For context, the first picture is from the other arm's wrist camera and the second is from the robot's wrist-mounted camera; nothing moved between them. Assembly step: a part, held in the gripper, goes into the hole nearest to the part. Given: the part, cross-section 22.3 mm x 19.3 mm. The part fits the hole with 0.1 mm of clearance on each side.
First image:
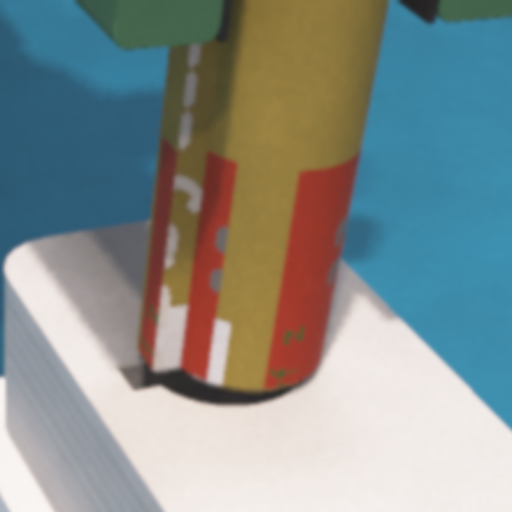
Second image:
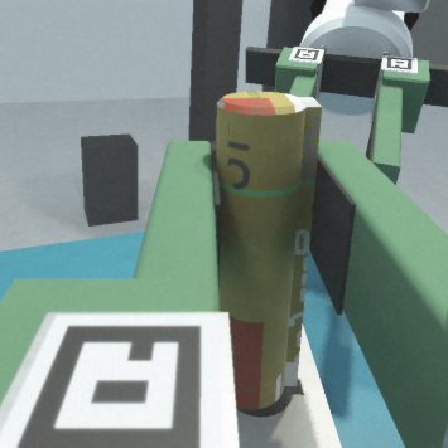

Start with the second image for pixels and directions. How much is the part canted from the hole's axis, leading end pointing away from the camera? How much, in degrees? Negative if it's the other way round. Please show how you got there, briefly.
Leading end at (248, 382)
50 mm back along its center line: (255, 221)
If it were straight, that would be at (265, 221)
The difference has a component of 1.0 px towards the camera
At about 1.92 px/mm, that's 1.0 / 1.92 = 0.5 mm
Its tail end leans asin(0.5 / 50) = 1° that way, so its leading end points away from the camera
=> 1
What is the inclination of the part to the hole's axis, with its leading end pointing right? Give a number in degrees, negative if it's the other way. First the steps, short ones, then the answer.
Leading end at (248, 382)
50 mm back along its center line: (255, 221)
If it were straight, that would be at (265, 221)
The difference has a component of 9.0 px left
At about 4.21 px/mm, that's 9.0 / 4.21 = 2.1 mm
Its tail end leans asin(2.1 / 50) = 2° that way, so its leading end points right
=> 2
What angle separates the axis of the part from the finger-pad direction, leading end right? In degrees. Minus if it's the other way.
0
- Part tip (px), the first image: (240, 353)
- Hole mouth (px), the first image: (224, 359)
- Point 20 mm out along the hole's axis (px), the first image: (239, 209)
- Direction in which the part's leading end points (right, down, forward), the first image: [-0.06, 0.77, 0.63]
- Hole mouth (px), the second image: (256, 384)
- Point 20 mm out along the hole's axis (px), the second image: (262, 326)
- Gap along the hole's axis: 0.5 mm
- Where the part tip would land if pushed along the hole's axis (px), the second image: (248, 383)
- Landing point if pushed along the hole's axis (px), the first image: (240, 357)
